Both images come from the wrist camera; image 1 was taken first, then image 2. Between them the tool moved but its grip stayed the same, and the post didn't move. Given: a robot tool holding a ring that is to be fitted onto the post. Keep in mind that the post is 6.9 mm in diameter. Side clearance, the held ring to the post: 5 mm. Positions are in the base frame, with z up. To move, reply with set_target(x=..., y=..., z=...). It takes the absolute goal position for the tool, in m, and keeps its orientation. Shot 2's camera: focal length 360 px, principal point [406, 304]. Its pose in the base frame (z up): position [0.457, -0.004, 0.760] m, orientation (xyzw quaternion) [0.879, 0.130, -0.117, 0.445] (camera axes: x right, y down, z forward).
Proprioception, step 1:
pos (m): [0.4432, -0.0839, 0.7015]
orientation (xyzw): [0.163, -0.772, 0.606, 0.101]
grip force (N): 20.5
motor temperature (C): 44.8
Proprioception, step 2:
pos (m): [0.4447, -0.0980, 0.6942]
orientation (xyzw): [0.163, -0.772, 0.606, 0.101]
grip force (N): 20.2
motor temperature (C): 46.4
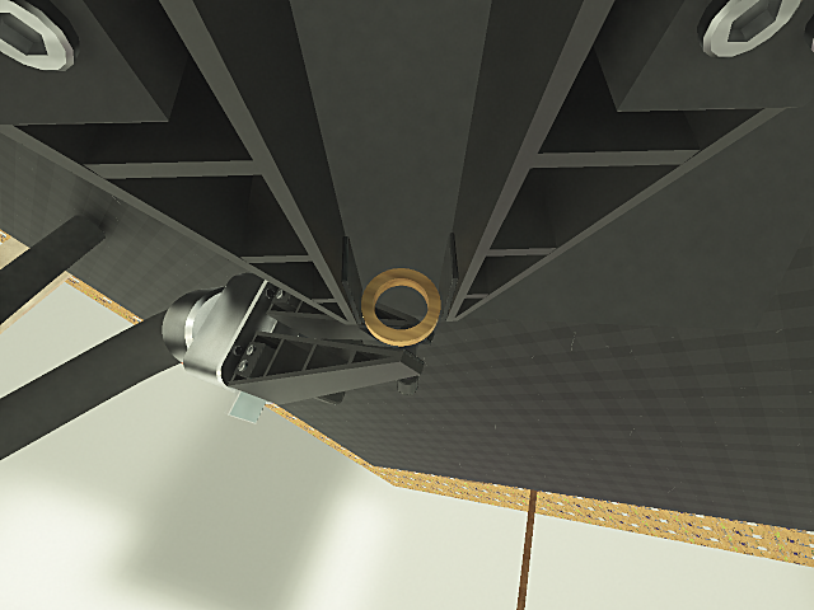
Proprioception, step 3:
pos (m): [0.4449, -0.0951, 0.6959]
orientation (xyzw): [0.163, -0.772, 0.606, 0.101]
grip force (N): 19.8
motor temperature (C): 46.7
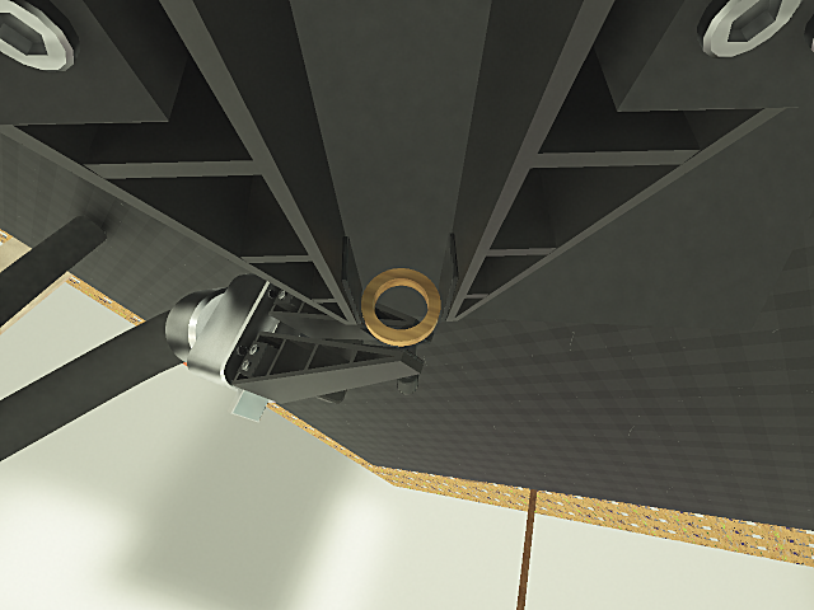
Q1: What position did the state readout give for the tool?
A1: [0.4449, -0.0951, 0.6959]
